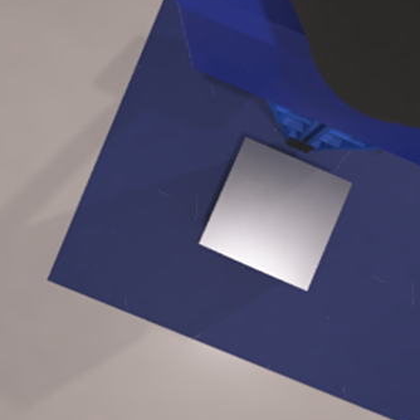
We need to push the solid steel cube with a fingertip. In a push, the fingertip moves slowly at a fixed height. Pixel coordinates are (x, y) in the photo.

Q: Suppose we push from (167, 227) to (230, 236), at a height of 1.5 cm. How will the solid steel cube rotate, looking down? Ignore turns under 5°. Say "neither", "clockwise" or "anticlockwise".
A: anticlockwise
